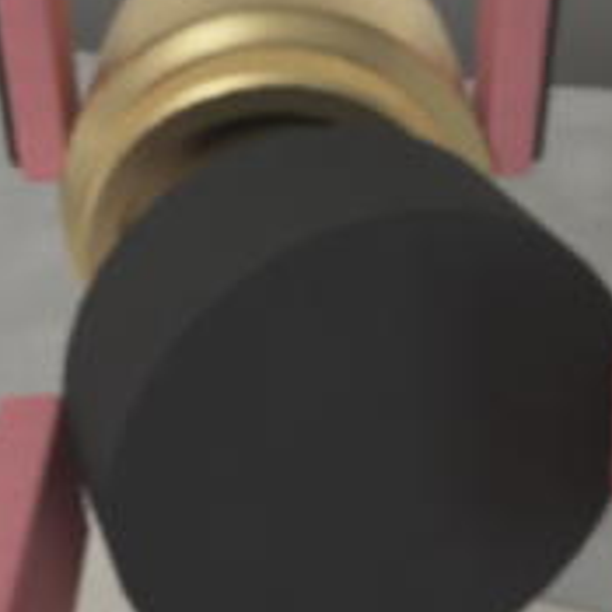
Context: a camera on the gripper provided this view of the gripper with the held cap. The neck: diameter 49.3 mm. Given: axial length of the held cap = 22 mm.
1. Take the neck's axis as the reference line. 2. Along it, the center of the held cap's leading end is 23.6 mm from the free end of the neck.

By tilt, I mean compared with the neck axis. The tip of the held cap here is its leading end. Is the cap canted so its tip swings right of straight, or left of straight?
Left
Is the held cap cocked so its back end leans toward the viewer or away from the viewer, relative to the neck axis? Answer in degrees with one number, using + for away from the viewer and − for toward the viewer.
0
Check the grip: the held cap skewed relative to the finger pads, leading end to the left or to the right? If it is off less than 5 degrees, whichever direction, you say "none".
Left
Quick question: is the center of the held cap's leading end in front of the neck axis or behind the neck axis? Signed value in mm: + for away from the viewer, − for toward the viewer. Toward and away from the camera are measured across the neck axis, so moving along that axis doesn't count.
0.2
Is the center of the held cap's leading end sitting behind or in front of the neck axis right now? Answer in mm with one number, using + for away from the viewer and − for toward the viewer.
0.2
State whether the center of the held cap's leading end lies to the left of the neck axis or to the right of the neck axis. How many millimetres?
Right, 3.8 mm
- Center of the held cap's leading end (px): (315, 364)
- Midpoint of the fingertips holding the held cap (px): (348, 442)
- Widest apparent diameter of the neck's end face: 382 px
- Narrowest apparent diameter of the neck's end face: 340 px
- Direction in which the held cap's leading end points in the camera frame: [-0.37, -0.46, 0.80]
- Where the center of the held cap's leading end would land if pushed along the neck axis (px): (310, 267)
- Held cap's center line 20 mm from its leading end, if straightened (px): (320, 470)
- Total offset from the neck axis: 3.8 mm
